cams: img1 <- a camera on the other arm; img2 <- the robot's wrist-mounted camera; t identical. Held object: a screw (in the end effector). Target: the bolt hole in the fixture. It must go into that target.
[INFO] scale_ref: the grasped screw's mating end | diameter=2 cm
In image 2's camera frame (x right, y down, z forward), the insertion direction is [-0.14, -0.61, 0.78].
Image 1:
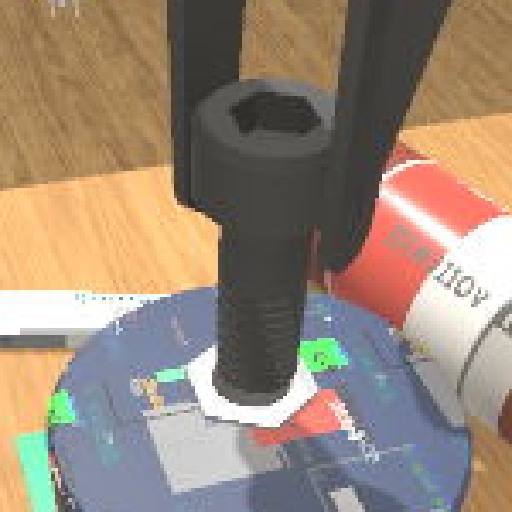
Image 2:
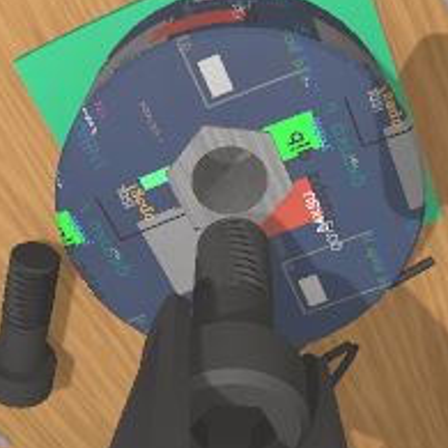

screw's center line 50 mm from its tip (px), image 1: (269, 187)
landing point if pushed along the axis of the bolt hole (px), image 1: (252, 410)
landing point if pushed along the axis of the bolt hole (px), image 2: (232, 217)
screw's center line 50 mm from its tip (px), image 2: (232, 378)
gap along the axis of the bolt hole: 16 mm
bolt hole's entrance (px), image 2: (229, 181)
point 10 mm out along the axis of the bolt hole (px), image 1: (254, 350)
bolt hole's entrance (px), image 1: (251, 378)
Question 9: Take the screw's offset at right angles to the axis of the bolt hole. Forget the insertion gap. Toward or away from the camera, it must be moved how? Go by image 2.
Toward the camera
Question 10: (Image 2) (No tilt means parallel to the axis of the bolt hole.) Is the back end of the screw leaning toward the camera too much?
No
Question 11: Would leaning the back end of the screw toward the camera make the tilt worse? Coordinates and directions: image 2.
No
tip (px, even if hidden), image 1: (256, 365)
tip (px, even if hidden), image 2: (233, 247)
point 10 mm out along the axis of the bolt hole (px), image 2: (229, 198)
